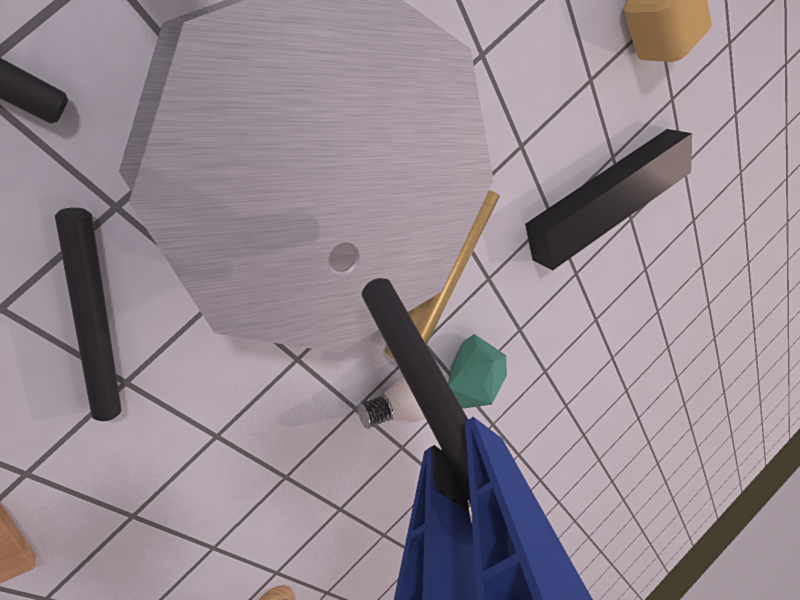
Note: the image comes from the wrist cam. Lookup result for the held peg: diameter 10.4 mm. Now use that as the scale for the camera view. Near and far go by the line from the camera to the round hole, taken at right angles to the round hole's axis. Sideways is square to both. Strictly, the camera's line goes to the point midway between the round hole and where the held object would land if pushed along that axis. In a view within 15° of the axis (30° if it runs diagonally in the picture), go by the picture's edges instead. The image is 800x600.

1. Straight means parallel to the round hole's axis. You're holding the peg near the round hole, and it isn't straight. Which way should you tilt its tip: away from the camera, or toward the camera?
away

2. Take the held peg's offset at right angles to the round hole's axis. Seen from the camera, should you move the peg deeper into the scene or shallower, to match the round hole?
Deeper

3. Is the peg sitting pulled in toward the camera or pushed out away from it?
Pulled in toward the camera, 0.8 mm.

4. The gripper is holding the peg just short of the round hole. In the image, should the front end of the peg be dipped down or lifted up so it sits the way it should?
down

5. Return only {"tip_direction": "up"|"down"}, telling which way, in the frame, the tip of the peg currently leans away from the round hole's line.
{"tip_direction": "up"}

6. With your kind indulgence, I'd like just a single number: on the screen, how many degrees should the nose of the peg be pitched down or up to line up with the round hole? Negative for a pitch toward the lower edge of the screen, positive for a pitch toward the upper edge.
-18°
